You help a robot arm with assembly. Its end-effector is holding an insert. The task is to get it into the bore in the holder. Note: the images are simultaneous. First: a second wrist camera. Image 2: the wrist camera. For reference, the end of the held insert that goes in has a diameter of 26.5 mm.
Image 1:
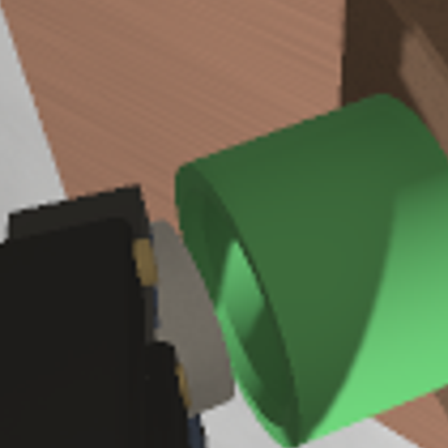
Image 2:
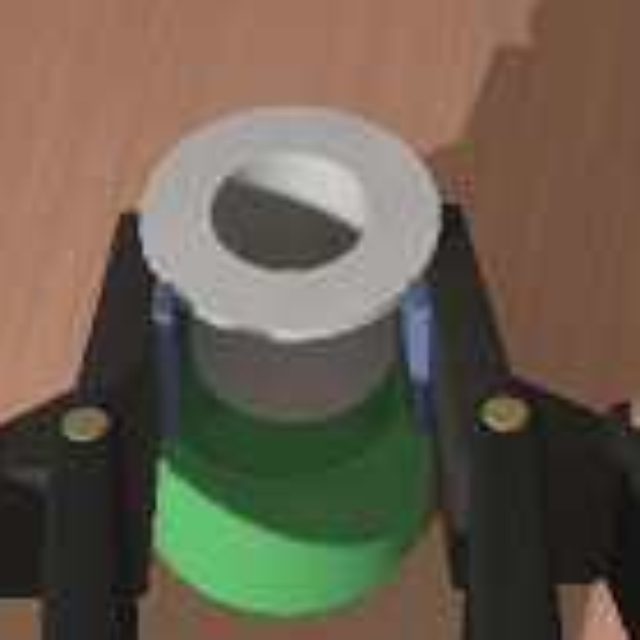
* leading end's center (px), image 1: (194, 310)
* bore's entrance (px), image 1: (234, 307)
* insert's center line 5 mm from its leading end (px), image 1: (160, 323)
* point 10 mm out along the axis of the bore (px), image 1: (167, 333)
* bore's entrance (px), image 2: (280, 366)
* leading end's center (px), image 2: (293, 338)
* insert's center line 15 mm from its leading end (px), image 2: (291, 262)
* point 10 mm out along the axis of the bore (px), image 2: (278, 318)
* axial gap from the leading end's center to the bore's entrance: 5.6 mm
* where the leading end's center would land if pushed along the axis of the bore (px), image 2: (293, 365)
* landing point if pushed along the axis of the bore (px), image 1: (231, 296)
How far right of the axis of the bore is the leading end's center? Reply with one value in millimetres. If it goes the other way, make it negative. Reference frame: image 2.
1.8
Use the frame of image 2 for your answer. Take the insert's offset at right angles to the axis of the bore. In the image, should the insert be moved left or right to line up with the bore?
Left
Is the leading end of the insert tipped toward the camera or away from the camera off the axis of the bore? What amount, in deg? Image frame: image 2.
0.2° away
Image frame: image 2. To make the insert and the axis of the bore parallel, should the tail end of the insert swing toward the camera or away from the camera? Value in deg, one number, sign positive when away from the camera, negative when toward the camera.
0.2
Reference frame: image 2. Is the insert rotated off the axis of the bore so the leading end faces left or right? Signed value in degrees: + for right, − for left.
0.0
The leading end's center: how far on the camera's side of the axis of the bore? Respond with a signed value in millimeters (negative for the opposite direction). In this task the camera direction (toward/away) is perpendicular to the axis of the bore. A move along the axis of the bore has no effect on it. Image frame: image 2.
-0.1
